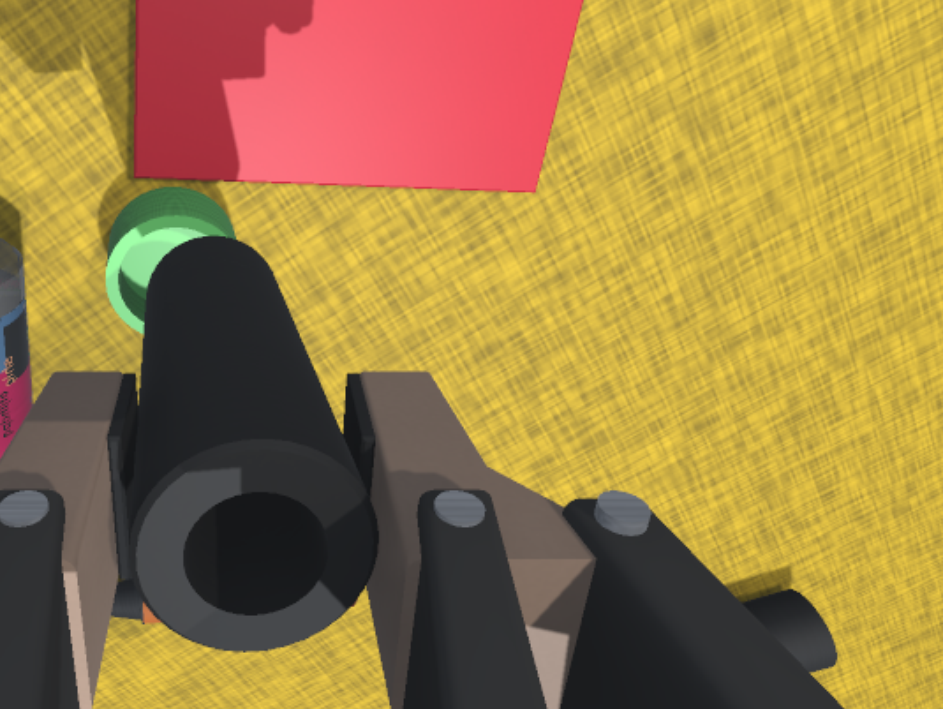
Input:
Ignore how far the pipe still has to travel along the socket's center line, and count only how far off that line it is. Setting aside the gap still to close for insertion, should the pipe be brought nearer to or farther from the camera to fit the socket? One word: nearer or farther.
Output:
farther

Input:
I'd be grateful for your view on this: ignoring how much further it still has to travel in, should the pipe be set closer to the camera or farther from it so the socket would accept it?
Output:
farther

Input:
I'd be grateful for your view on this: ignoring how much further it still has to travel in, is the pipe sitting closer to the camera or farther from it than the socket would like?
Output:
closer

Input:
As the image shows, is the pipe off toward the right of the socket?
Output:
Yes

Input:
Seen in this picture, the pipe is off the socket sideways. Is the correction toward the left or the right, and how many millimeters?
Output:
Toward the left, 7 mm

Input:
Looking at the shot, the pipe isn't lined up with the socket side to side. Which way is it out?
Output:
Right

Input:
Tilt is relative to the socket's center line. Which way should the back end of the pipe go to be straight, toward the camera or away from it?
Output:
Away from the camera, by 8°.

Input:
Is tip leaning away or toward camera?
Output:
away
